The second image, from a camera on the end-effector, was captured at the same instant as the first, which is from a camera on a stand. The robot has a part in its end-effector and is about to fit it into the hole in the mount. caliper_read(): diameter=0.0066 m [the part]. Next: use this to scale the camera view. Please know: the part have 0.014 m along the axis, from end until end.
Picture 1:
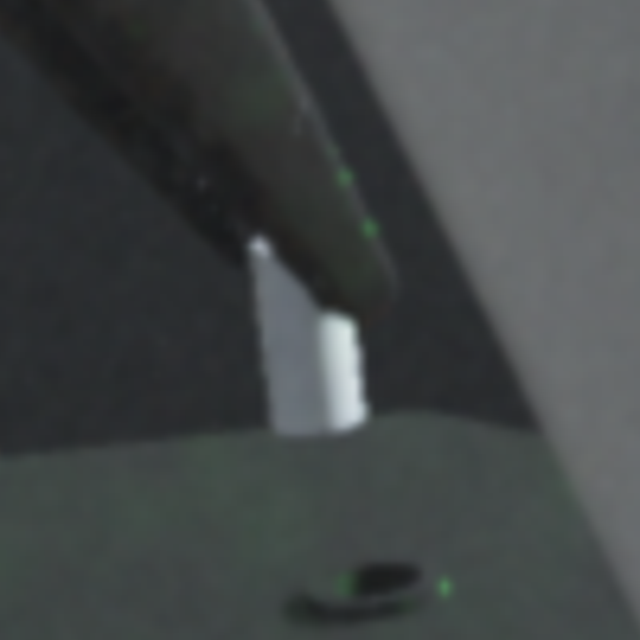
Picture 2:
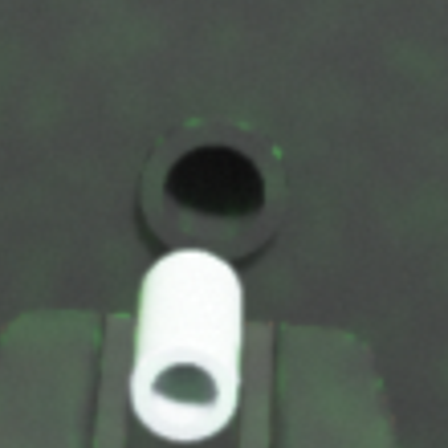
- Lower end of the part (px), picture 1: (317, 420)
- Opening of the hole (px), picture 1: (375, 579)
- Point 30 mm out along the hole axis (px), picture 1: (329, 201)
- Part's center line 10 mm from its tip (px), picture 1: (301, 293)
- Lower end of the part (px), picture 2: (190, 298)
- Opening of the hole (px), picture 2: (214, 192)
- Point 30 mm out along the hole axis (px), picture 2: (205, 374)
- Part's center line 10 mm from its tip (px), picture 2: (186, 363)
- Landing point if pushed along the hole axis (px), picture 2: (195, 225)
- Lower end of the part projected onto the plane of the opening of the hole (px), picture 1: (337, 584)

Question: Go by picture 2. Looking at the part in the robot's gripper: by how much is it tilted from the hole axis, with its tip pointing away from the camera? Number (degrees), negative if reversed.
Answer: 0

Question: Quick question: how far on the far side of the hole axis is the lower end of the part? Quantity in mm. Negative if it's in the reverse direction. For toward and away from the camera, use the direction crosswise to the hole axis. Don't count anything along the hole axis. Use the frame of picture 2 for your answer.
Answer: 2.6

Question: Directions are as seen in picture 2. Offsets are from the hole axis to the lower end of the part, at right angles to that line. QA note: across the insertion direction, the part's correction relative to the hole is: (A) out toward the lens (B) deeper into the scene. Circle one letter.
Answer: A
